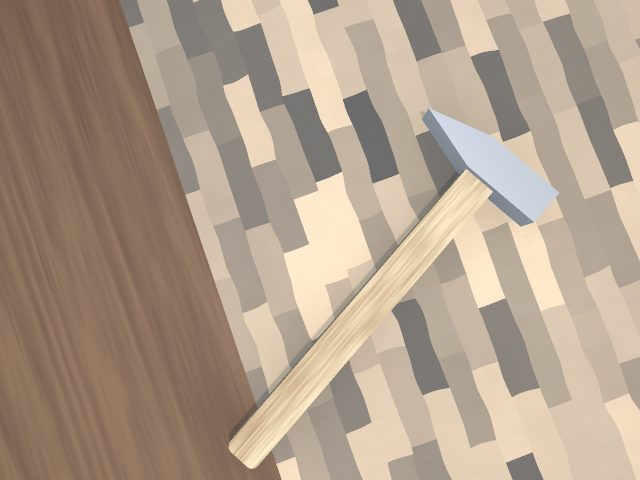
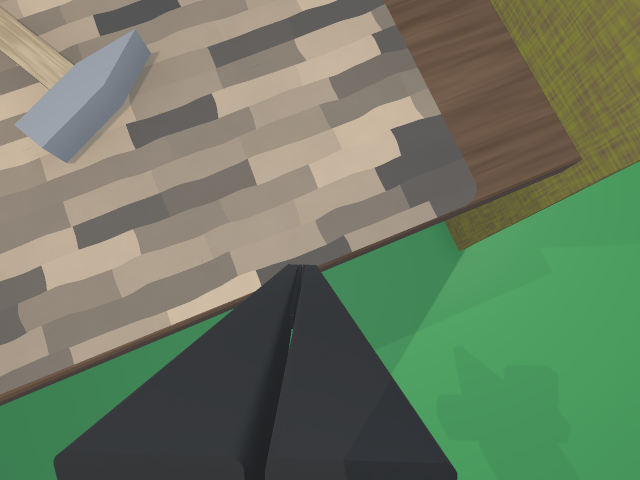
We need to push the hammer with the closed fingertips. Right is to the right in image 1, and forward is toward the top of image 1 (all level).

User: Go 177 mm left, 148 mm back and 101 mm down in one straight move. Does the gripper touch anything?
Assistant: Yes
